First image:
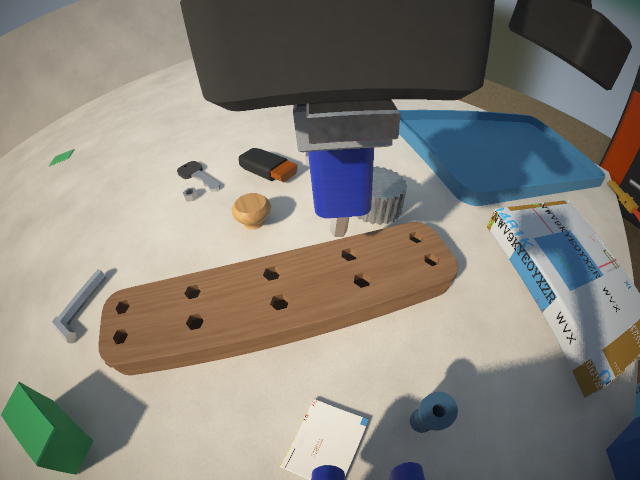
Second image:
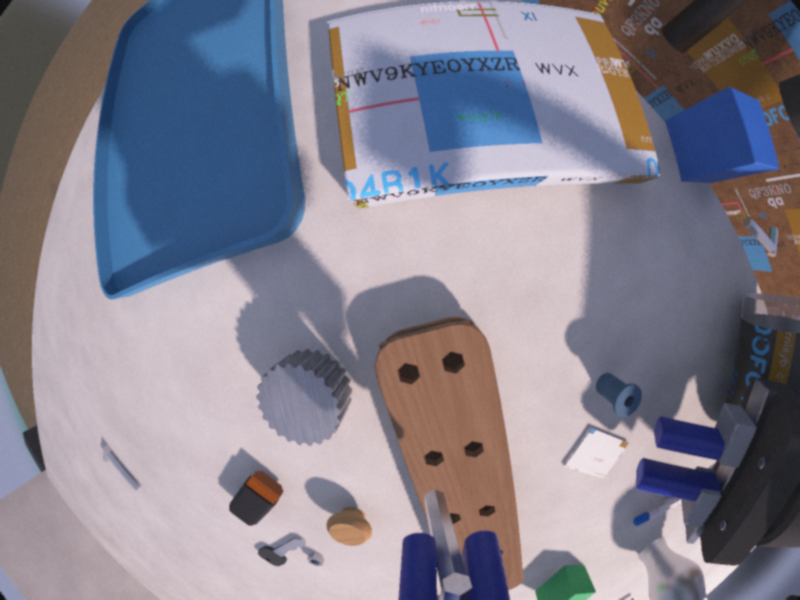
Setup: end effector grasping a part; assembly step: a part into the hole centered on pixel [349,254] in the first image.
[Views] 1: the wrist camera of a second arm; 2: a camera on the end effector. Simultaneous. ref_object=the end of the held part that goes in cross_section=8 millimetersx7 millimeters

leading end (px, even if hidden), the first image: [338, 231]
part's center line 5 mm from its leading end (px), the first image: [339, 224]
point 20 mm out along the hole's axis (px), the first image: [352, 225]
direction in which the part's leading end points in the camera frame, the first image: [-0.04, 0.59, 0.81]
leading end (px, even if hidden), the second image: [433, 496]
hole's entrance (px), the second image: [433, 458]
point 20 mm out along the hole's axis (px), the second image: [434, 490]
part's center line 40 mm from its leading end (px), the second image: [453, 581]
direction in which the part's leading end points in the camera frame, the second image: [-0.05, -0.10, 0.99]
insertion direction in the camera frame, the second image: [0.07, -0.14, 0.99]
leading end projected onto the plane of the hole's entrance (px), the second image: [433, 470]
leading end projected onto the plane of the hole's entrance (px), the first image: [336, 254]
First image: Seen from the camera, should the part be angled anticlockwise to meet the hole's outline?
Yes
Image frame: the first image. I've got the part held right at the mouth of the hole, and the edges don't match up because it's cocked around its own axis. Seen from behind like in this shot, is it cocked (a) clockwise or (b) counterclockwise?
a
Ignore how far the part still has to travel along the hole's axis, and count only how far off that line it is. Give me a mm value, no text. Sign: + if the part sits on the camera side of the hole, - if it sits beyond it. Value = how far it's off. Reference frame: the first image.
1
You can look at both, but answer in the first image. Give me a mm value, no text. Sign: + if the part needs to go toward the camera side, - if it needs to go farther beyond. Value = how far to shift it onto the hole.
-1
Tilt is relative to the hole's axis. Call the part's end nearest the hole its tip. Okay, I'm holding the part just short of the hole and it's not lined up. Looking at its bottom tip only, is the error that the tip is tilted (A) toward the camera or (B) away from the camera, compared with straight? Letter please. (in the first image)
B
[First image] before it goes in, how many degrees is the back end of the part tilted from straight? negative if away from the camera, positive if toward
+7°
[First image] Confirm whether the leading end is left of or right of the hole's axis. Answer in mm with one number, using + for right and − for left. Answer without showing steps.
-6
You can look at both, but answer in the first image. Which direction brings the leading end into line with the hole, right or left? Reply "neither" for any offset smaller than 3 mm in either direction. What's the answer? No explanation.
right
